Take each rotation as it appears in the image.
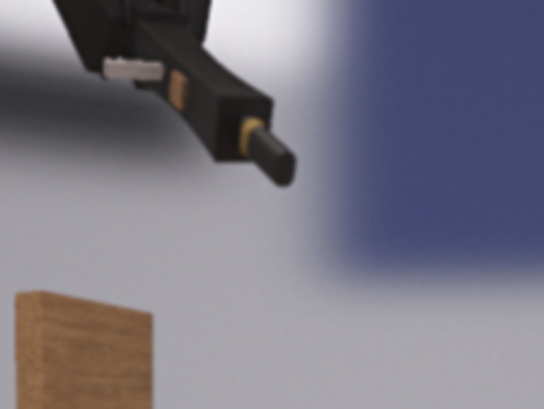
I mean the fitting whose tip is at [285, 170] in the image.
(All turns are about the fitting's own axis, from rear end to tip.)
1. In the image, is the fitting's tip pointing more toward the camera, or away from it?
toward
